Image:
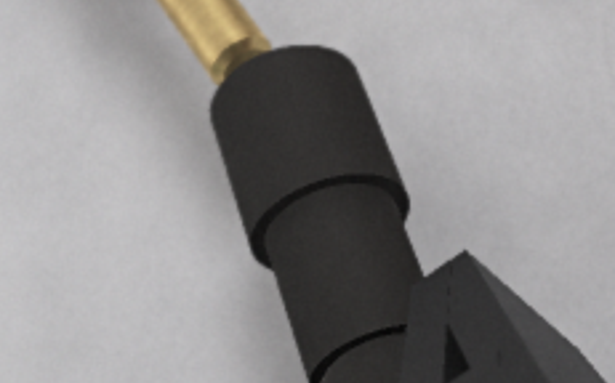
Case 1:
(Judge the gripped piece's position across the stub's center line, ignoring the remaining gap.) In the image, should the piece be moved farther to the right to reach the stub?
No

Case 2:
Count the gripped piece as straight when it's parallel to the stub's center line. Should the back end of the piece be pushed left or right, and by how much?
Right, 13°

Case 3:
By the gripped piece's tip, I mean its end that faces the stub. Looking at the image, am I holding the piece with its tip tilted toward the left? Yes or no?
No

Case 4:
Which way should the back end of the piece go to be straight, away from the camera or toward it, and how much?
Away from the camera, 9 degrees.

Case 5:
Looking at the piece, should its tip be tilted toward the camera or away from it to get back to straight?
toward

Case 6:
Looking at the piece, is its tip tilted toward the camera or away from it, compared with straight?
away
